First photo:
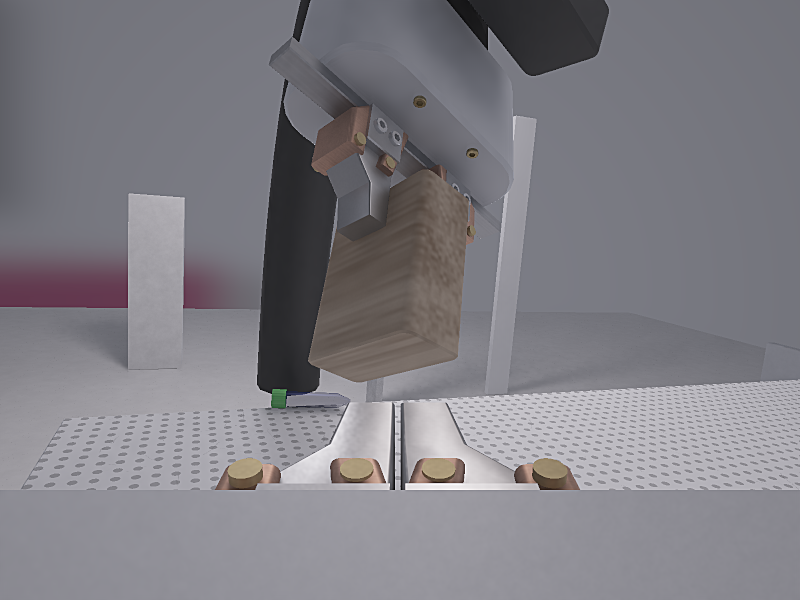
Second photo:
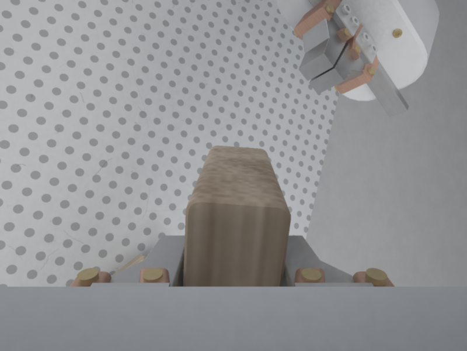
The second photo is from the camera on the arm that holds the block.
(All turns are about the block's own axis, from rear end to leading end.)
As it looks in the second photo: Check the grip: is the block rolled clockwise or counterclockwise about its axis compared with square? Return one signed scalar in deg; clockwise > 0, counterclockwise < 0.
4.2

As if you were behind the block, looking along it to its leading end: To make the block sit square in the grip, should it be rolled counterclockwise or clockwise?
counterclockwise

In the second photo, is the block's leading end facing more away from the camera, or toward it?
away

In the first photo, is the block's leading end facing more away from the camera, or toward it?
toward

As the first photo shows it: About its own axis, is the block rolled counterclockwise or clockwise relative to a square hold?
counterclockwise
